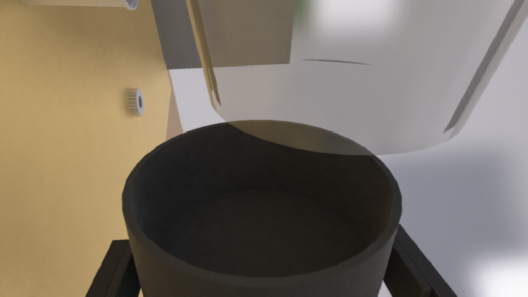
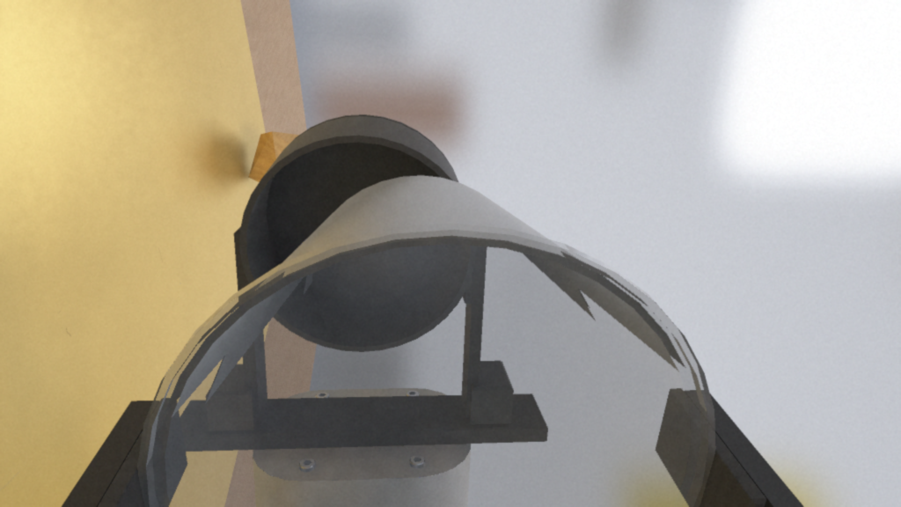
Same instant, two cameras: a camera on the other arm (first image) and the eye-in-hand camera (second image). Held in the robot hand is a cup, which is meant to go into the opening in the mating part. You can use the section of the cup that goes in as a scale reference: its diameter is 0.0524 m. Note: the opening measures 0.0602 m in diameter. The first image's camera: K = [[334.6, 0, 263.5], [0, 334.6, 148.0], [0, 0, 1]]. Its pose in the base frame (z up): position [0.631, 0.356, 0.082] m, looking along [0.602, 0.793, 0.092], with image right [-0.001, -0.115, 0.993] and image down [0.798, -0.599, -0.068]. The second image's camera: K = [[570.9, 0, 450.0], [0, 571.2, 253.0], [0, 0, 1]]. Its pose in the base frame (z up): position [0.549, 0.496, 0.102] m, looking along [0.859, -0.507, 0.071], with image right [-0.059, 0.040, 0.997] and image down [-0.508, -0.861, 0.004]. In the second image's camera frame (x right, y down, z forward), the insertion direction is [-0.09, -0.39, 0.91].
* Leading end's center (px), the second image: (418, 280)
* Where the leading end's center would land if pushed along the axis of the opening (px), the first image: (321, 169)
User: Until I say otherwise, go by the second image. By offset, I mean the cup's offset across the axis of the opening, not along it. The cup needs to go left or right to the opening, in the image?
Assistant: Left
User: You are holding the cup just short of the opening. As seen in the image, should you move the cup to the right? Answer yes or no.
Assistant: No
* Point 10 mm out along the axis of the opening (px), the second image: (358, 267)
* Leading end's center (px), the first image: (331, 94)
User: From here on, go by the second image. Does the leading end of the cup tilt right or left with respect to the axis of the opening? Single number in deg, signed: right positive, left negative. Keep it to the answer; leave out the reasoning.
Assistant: 0
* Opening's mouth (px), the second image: (360, 252)
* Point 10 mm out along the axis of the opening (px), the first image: (263, 137)
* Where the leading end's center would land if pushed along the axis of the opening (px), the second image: (415, 249)
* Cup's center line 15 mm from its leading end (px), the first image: (340, 21)
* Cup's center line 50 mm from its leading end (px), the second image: (431, 414)
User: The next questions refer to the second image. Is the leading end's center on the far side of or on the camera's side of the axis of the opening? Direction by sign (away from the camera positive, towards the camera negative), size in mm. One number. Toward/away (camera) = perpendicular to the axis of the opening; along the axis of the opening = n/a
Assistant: -1
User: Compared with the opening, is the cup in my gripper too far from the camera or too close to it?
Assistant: It's too close to the camera.
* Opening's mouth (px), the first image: (262, 174)
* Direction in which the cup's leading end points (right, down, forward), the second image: [-0.09, -0.39, 0.91]
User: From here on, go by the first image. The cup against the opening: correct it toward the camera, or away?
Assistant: toward the camera
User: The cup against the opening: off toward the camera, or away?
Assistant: away
